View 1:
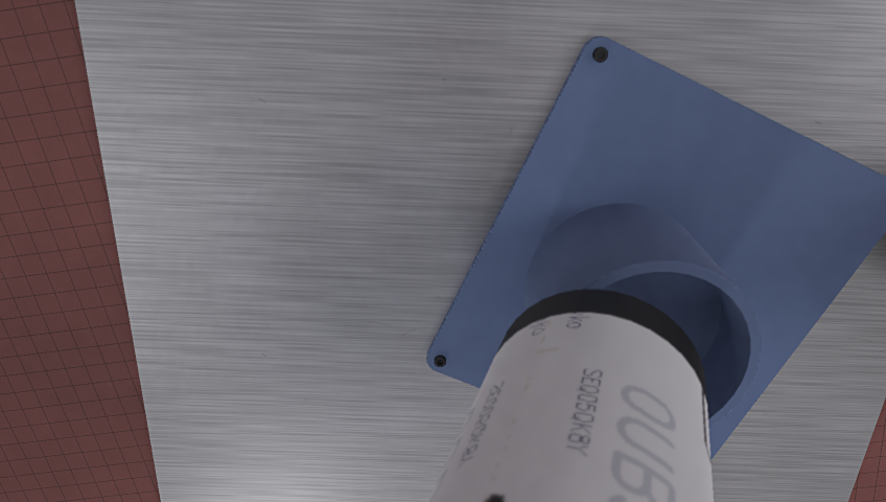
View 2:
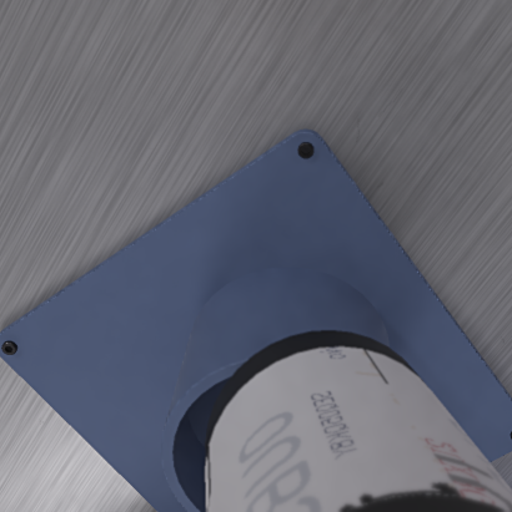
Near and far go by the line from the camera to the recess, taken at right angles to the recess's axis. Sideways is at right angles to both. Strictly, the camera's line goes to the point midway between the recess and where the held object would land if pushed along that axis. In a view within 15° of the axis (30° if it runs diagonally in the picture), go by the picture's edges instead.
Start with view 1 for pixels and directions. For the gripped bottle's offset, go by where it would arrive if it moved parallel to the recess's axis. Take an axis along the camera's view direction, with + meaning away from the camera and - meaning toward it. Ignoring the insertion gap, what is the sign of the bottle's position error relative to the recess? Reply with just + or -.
-
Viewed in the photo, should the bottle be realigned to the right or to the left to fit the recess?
Right
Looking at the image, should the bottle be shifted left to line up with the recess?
No
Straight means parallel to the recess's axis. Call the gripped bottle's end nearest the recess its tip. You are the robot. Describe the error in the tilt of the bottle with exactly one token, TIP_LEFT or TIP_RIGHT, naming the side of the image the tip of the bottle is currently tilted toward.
TIP_RIGHT
